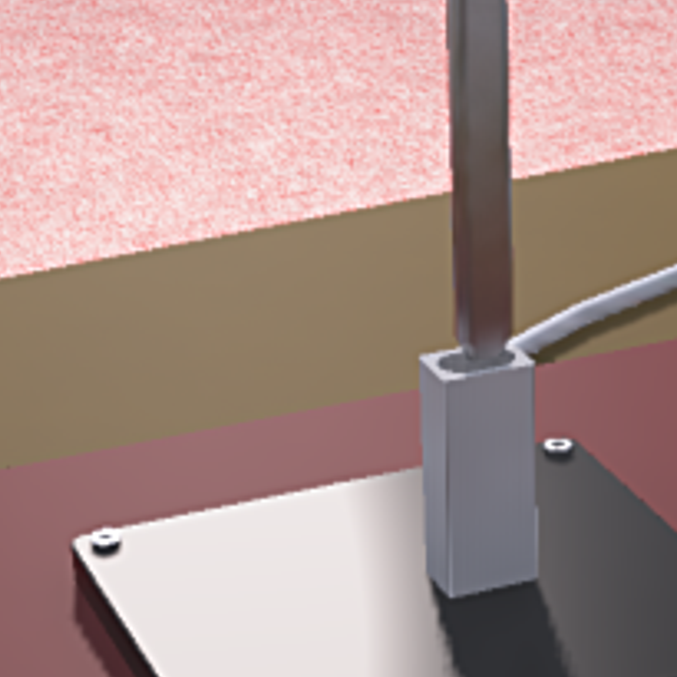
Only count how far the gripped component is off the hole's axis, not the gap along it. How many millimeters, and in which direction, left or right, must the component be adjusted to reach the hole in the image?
1 mm, left
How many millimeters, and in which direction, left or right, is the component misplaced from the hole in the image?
1 mm, right
